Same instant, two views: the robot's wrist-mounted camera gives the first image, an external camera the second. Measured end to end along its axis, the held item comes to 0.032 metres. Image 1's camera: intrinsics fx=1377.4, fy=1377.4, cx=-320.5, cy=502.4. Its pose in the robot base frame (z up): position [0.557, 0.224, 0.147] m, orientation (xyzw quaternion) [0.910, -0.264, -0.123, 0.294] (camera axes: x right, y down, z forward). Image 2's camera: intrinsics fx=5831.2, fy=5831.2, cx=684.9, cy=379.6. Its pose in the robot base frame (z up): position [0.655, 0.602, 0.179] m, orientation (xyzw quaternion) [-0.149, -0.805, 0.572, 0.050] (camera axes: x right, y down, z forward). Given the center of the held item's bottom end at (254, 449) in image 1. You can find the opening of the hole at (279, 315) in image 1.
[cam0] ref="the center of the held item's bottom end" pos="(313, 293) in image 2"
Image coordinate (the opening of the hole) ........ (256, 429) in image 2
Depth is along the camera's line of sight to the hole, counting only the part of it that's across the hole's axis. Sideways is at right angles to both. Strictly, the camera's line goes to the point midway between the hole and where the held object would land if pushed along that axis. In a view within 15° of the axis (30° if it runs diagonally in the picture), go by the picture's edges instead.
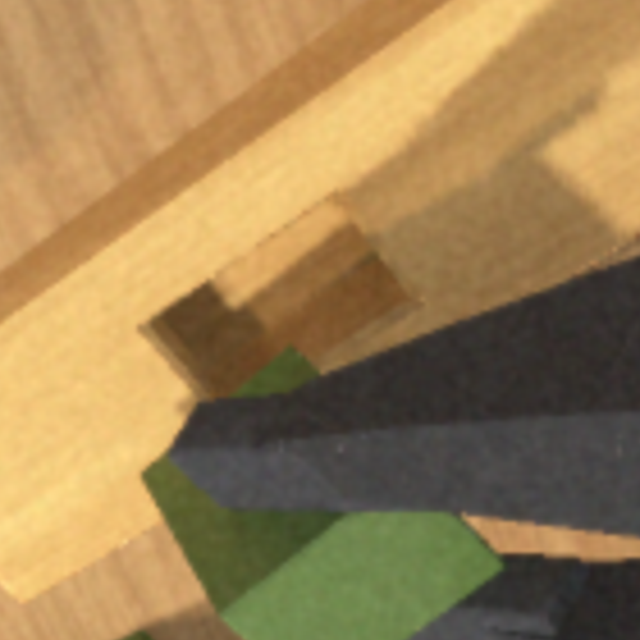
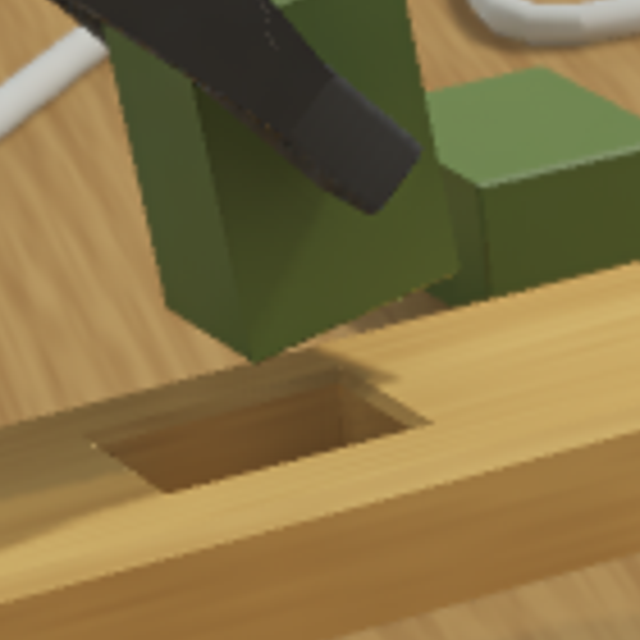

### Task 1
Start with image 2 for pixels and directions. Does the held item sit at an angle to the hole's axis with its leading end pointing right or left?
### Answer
right
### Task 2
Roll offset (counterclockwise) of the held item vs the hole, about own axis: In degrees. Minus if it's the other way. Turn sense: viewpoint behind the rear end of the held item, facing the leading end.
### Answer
5
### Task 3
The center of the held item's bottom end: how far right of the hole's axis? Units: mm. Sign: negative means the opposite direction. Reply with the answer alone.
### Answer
6.5
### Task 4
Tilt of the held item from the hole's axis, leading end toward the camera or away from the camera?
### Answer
away
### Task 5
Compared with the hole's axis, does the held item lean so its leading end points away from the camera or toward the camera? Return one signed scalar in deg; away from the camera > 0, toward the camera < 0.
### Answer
8
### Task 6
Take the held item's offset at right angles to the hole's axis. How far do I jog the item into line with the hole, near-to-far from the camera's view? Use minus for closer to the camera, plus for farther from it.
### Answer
-11.9 mm
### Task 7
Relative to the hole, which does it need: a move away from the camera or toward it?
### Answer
toward
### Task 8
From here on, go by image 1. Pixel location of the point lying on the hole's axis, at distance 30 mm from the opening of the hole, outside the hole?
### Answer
(365, 466)
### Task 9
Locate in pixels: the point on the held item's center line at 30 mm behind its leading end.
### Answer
(355, 582)
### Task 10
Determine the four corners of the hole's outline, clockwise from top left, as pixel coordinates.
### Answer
(147, 327), (337, 199), (414, 303), (227, 419)
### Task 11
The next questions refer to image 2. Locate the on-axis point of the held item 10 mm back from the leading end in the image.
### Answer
(292, 195)
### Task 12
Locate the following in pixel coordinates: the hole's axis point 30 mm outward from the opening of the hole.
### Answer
(216, 104)
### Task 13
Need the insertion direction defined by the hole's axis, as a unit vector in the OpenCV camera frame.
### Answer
[0.09, 0.94, 0.34]
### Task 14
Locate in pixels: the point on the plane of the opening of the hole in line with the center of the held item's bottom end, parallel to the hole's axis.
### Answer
(323, 375)
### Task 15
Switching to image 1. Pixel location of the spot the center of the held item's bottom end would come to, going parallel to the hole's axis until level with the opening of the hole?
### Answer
(237, 413)
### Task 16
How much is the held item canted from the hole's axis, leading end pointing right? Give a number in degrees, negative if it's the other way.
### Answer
-6
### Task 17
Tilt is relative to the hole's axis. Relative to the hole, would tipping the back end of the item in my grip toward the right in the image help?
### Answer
No
